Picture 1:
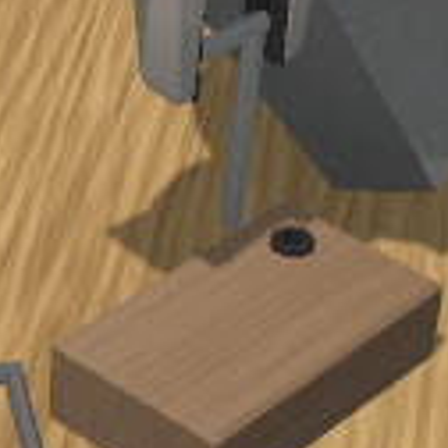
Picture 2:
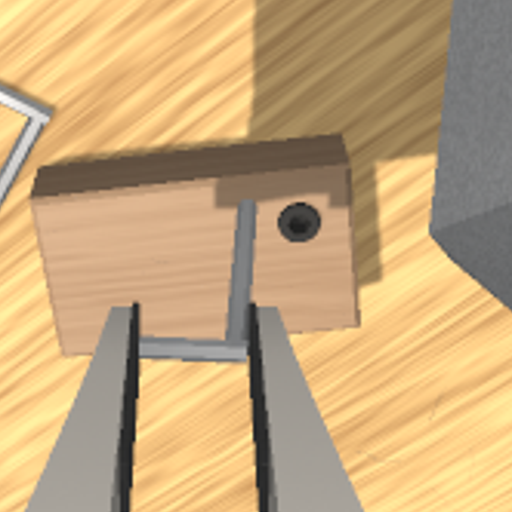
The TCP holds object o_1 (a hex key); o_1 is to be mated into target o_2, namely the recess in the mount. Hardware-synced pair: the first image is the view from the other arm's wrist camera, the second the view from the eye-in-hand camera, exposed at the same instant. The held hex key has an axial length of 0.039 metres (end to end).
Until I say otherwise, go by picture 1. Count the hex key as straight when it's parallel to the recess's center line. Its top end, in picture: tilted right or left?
right
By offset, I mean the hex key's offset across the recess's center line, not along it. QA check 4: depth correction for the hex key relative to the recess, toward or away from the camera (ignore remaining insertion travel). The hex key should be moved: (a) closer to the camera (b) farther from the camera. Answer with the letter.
b
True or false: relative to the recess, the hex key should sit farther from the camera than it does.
True
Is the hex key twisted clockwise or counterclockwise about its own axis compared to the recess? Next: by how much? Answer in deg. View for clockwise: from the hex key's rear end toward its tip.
Hard to tell from this view: probably between 14 degrees clockwise and 26 degrees counterclockwise. I'd look again from closer, or from another side.
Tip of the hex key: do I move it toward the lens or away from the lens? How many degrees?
Toward the lens, 8°
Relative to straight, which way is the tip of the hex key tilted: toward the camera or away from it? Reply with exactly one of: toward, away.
away
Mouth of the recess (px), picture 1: (293, 237)
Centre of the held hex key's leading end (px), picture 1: (230, 225)
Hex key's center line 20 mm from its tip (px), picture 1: (242, 123)
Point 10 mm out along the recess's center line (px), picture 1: (299, 183)
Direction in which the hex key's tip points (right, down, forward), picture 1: [-0.08, 0.61, 0.79]
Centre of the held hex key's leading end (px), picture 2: (247, 205)
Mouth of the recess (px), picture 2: (299, 225)
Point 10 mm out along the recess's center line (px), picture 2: (304, 252)
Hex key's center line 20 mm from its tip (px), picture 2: (241, 276)
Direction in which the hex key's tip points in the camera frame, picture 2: [0.08, -0.58, 0.81]
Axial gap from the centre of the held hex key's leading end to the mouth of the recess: 3.2 mm
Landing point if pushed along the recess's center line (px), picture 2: (246, 197)
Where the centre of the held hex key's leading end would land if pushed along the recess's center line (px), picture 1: (228, 242)
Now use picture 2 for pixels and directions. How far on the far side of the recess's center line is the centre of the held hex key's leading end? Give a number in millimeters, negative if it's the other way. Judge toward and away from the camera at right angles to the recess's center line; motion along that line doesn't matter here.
-6.4
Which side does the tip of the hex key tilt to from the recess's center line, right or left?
Right
